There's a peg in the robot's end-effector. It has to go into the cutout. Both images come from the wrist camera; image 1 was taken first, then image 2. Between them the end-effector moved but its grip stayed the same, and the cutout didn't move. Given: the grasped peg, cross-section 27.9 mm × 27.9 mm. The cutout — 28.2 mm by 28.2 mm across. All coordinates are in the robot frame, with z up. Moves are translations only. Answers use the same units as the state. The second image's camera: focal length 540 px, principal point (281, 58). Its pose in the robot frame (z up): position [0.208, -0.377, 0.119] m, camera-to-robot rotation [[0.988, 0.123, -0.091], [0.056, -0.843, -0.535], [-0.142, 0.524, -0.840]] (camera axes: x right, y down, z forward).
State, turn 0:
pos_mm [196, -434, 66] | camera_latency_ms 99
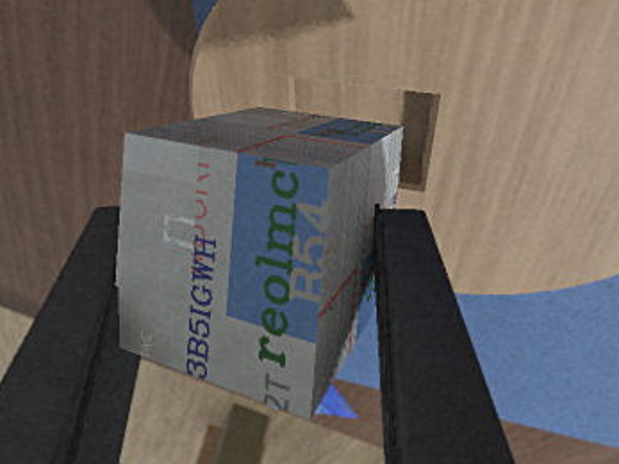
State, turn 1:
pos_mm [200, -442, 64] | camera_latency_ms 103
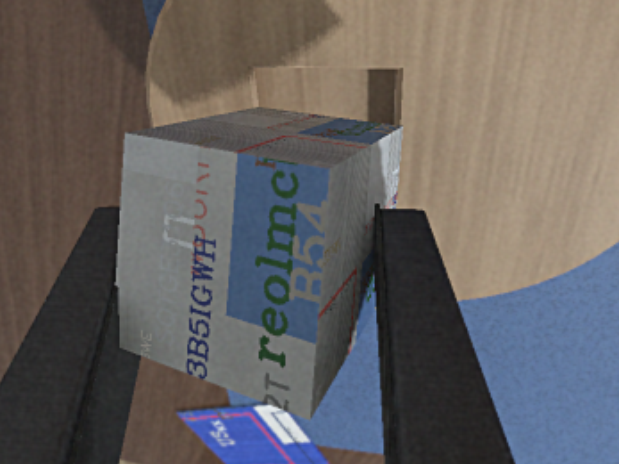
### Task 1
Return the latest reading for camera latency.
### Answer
103 ms

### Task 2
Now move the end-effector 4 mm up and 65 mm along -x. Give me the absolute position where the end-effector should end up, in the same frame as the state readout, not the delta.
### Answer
[135, -442, 68]

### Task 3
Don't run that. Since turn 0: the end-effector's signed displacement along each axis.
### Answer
[4, -8, -2]

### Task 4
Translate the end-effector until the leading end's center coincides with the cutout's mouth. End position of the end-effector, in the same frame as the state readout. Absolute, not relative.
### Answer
[200, -441, 47]
